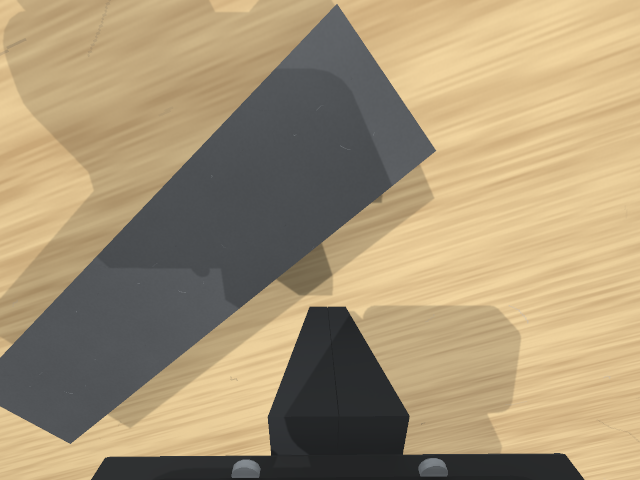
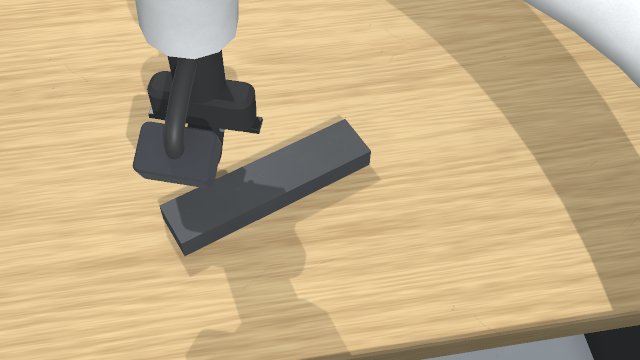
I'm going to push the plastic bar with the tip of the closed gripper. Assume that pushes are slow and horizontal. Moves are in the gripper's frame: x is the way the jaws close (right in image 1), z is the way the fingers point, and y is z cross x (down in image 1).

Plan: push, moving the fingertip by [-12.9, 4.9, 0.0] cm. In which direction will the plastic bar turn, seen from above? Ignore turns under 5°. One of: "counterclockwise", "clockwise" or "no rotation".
clockwise
